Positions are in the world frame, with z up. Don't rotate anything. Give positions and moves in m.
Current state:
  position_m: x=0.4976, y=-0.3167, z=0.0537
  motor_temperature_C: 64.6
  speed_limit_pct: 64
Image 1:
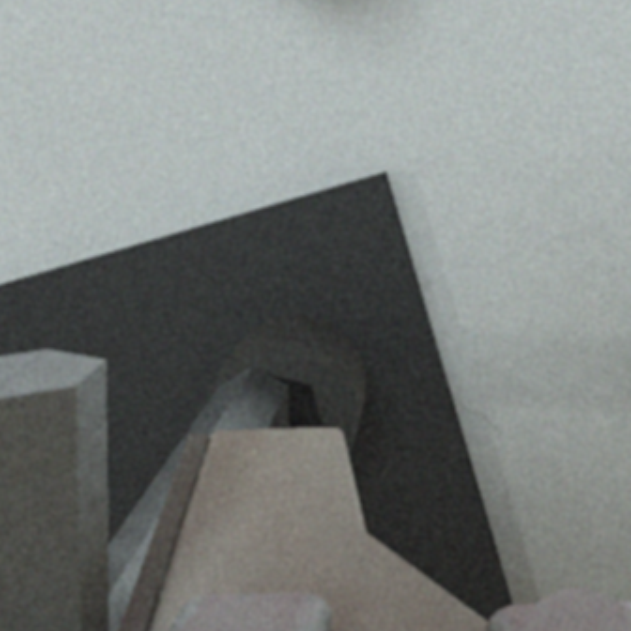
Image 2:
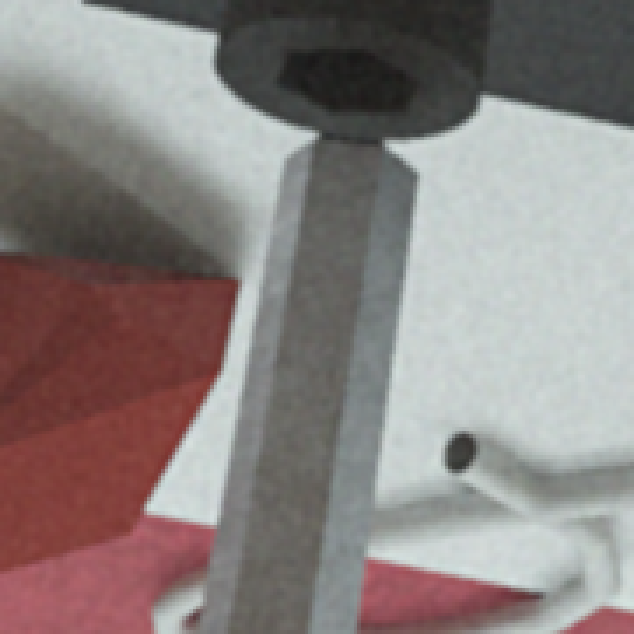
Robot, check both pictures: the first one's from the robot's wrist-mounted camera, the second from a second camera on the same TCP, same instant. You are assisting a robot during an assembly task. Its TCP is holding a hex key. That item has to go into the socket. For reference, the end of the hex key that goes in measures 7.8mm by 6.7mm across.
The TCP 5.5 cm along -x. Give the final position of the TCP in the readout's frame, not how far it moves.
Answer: x=0.4426, y=-0.3167, z=0.0537
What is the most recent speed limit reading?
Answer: 64%
